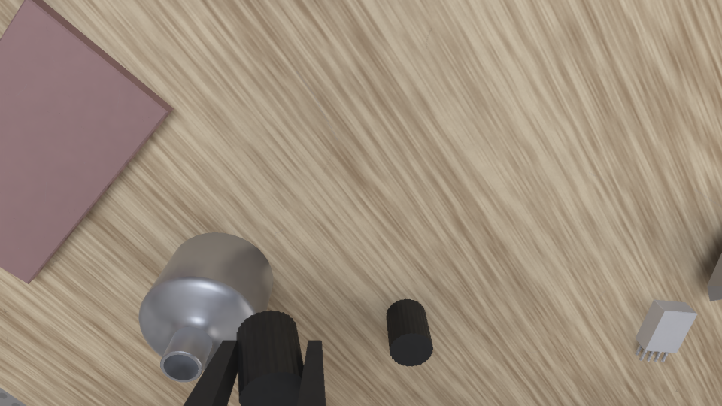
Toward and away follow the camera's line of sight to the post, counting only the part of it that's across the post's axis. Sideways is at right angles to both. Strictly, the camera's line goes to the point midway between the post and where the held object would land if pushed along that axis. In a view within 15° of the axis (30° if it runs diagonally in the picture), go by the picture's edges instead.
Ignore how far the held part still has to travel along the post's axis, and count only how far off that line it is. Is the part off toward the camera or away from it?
toward

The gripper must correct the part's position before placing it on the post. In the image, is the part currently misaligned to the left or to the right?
To the right

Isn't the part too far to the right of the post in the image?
Yes

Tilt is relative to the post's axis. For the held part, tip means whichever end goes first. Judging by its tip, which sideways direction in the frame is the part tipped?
Left
